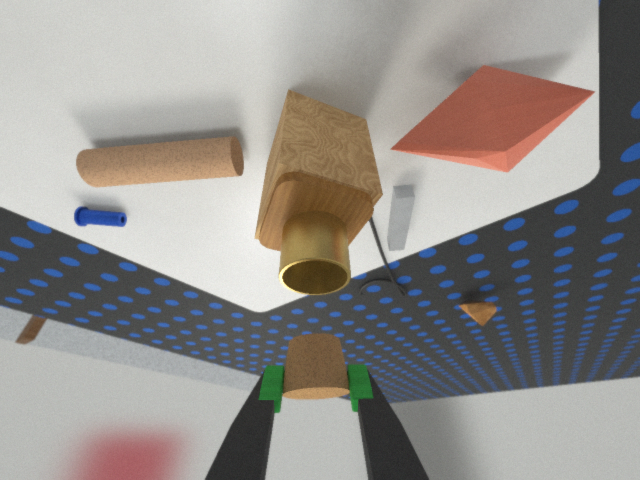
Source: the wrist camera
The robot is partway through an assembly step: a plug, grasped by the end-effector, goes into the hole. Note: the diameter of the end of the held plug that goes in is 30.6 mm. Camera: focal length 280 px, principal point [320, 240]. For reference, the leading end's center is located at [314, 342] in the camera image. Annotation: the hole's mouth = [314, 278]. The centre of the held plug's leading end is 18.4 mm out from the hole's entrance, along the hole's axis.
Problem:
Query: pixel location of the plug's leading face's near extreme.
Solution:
[314, 333]
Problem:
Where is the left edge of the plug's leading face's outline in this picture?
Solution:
[289, 343]
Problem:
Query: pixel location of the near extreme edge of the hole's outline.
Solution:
[314, 260]
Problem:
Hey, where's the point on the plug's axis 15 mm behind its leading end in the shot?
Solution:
[315, 372]
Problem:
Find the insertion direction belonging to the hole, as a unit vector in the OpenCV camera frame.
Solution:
[-0.01, -0.79, 0.62]
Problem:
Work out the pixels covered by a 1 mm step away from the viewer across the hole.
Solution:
1.1
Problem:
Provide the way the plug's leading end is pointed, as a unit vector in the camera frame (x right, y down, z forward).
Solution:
[-0.05, -0.79, 0.61]
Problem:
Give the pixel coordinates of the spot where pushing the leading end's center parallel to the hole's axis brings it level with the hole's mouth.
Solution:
[314, 309]
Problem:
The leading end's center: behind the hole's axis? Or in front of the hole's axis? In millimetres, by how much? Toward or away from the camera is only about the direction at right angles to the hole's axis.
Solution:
35.2 mm behind
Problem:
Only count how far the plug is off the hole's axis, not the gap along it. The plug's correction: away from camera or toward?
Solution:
Toward the camera.
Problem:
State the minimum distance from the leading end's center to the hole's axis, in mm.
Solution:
35.2
